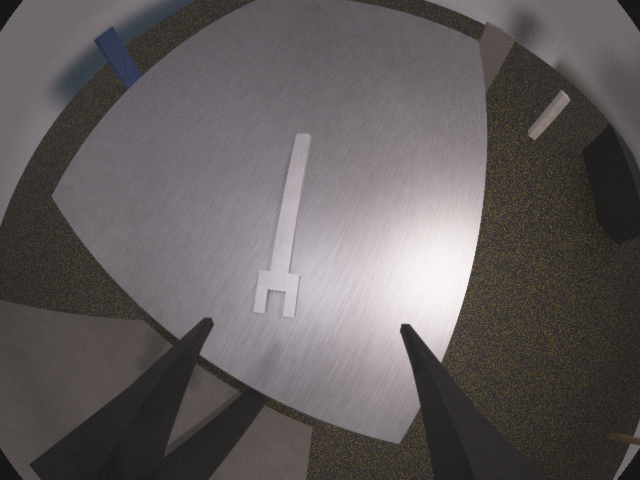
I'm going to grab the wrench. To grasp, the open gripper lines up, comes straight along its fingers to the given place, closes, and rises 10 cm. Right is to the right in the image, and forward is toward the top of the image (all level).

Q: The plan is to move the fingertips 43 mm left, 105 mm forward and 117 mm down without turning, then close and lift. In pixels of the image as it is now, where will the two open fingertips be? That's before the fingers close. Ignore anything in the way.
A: (234, 220) and (318, 220)

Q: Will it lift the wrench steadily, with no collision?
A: Yes
